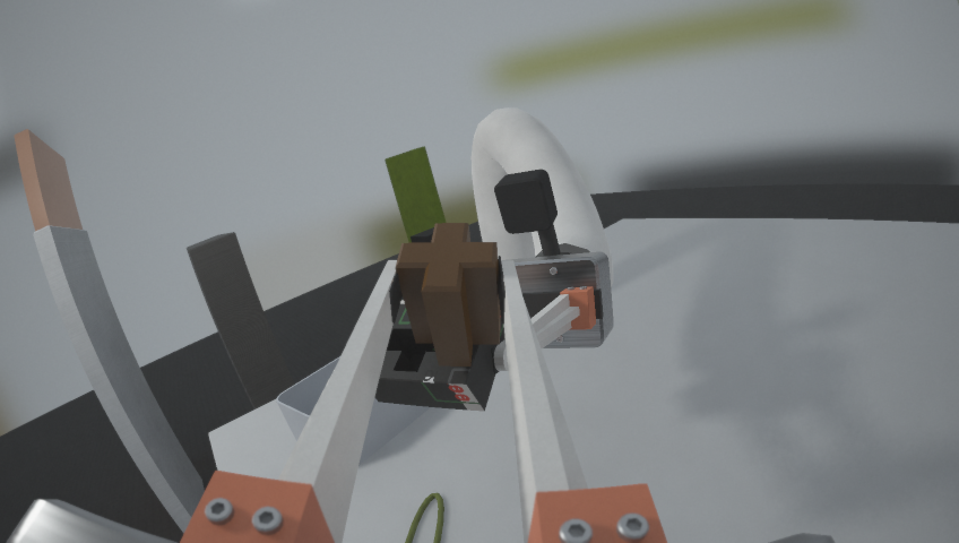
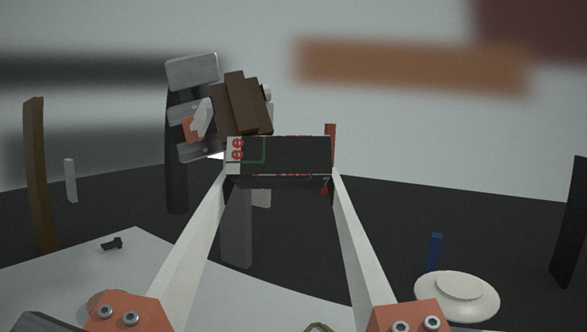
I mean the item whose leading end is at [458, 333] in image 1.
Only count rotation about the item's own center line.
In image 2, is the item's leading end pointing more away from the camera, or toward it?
Toward
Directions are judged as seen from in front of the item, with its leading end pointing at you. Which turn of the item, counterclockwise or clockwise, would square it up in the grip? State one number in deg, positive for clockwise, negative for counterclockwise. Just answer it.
4
